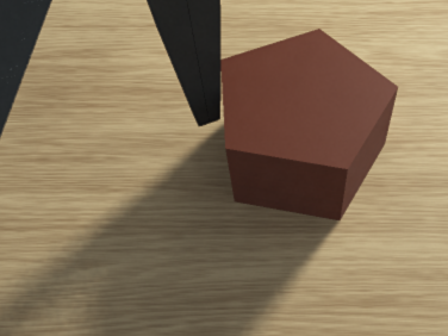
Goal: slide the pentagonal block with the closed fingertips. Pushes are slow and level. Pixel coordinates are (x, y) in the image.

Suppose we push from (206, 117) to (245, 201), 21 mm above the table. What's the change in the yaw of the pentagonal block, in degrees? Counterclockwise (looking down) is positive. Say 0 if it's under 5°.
14
